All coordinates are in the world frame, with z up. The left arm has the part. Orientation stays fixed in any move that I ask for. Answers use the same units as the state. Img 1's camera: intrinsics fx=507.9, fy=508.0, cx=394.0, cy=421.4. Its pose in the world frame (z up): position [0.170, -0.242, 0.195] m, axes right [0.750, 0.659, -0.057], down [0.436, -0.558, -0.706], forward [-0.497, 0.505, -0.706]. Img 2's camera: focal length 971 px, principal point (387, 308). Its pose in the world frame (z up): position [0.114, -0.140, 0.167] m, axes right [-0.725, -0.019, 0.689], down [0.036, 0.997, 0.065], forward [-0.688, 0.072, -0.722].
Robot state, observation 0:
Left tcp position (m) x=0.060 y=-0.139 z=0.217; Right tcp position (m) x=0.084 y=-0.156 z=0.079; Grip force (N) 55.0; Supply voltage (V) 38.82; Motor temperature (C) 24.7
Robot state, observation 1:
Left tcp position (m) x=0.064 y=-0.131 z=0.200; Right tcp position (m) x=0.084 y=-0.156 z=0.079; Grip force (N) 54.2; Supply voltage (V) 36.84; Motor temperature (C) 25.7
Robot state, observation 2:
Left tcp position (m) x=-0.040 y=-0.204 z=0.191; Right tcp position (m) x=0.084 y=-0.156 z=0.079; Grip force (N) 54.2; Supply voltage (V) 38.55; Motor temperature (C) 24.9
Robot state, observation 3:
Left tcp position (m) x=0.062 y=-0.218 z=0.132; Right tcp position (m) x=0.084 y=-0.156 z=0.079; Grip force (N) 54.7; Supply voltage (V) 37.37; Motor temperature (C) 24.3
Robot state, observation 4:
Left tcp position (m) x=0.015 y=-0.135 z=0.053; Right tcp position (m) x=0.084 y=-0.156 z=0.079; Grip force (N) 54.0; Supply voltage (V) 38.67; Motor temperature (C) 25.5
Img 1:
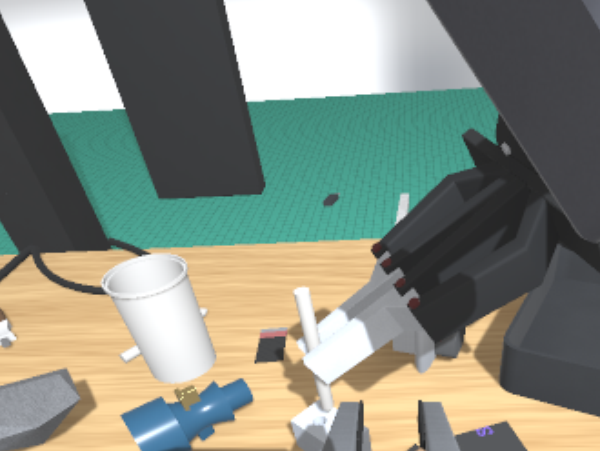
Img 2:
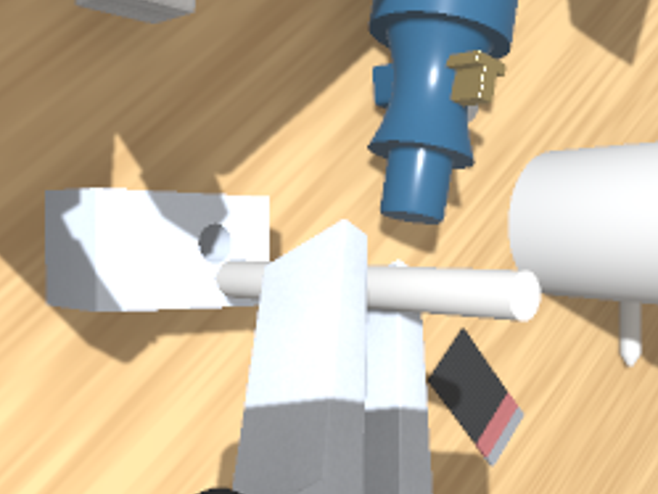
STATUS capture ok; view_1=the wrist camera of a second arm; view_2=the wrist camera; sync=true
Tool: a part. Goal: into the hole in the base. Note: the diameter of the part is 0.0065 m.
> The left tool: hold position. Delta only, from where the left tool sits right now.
x=0.000 y=0.000 z=0.000

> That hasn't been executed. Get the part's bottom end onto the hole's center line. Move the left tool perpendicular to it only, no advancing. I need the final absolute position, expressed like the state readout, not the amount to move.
x=0.014 y=-0.141 z=0.053
